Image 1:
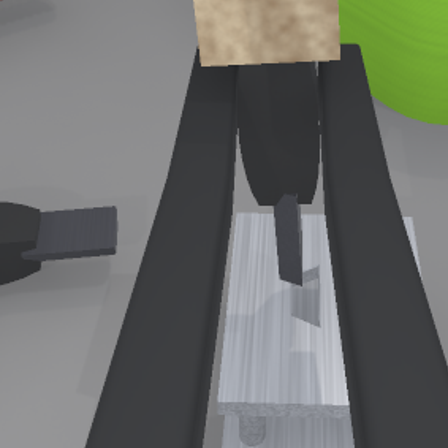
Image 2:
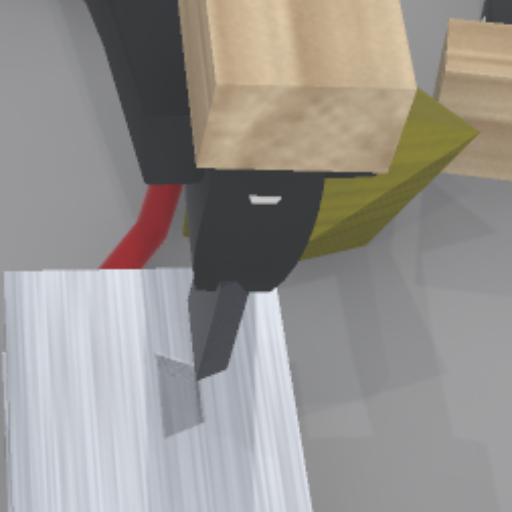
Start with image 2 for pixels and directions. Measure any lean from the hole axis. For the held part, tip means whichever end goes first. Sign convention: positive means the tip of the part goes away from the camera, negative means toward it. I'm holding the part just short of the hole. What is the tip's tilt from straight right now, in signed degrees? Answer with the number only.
5

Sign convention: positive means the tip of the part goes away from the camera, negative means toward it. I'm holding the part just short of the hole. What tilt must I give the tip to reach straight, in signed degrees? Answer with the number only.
-5

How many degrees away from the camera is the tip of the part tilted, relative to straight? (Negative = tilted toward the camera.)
5°

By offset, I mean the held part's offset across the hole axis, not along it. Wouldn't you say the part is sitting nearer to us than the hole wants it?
No

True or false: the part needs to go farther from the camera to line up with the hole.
False

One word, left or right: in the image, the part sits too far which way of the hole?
right

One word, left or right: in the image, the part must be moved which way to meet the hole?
left

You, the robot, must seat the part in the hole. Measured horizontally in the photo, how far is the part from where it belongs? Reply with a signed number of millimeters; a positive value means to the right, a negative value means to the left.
+3 mm

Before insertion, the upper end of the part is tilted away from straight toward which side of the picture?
Right

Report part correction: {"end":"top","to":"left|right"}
{"end":"top","to":"left"}

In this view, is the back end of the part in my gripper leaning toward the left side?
No
